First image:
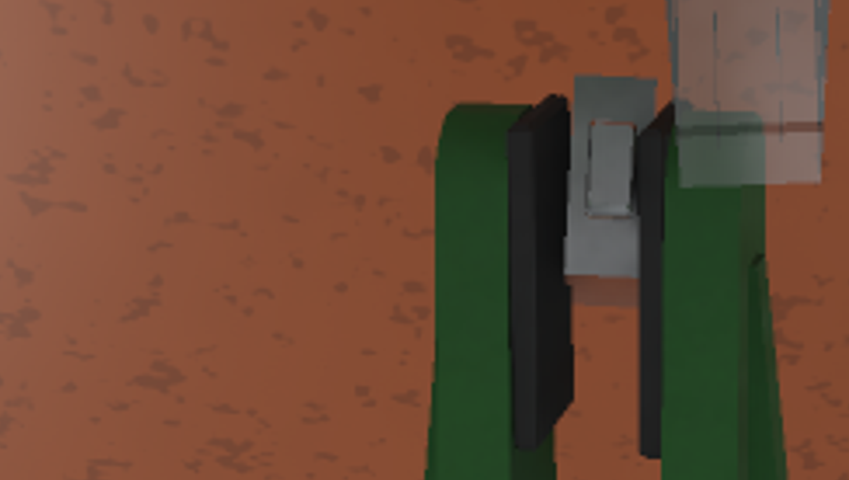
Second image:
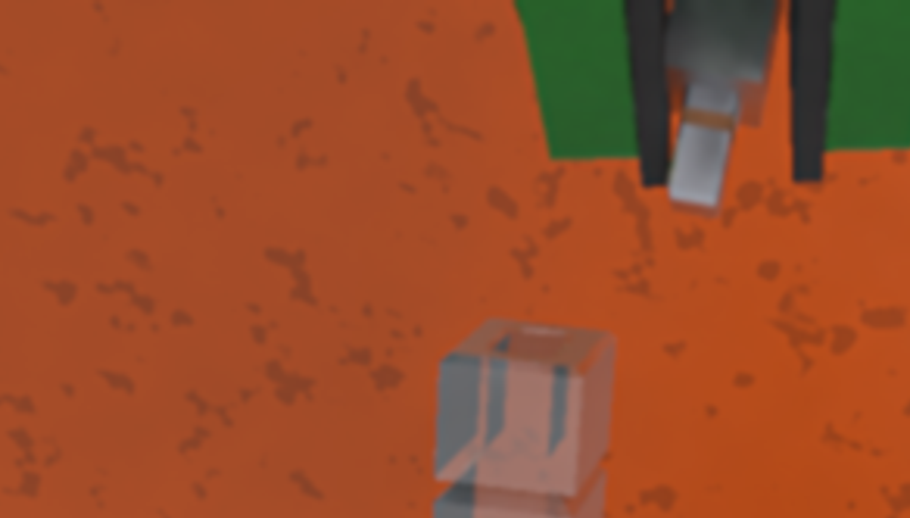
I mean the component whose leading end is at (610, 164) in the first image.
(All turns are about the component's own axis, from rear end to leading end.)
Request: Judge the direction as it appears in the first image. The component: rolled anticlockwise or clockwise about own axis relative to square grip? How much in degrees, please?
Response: 1° anticlockwise
